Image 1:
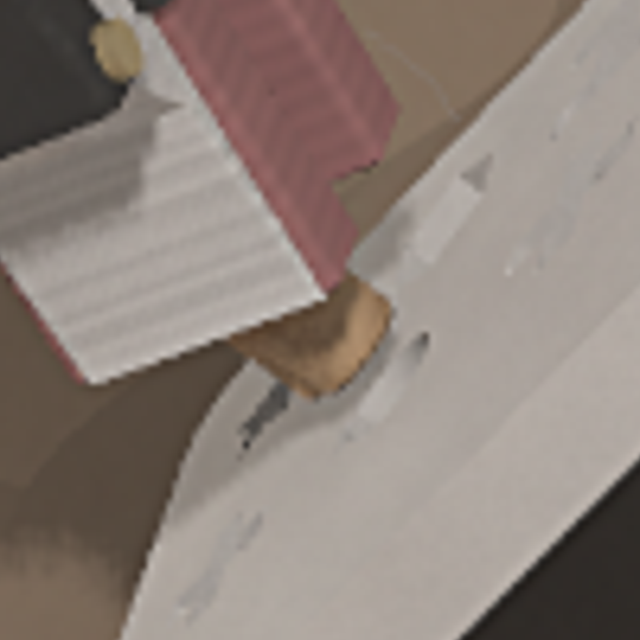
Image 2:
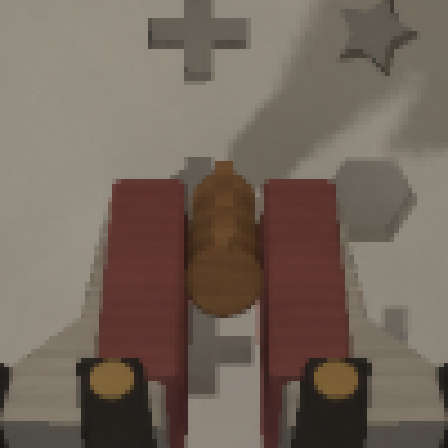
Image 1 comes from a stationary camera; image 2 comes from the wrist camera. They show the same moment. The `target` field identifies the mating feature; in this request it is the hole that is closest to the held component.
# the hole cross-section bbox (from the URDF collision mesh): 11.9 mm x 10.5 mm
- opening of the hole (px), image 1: (388, 388)
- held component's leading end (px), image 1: (362, 351)
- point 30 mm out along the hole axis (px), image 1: (83, 168)
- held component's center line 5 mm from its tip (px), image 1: (312, 315)
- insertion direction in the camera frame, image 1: [0.79, 0.55, 0.25]
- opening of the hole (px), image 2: (199, 201)
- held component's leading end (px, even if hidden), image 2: (223, 201)
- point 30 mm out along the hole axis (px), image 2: (193, 291)
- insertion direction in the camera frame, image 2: [0.00, -0.37, 0.93]
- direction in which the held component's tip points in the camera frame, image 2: [0.00, -0.37, 0.93]
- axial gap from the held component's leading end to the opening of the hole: 2.7 mm
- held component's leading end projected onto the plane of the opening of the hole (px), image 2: (223, 194)
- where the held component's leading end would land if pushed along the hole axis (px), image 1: (389, 371)
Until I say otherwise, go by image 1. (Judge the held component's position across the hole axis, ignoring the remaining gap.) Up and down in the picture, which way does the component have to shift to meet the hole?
Down
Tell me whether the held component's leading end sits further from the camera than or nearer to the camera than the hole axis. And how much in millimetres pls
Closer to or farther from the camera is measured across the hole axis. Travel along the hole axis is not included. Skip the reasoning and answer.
3.4 mm further
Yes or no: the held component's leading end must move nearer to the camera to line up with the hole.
yes
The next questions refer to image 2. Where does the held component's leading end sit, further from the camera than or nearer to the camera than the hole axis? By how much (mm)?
1.1 mm nearer
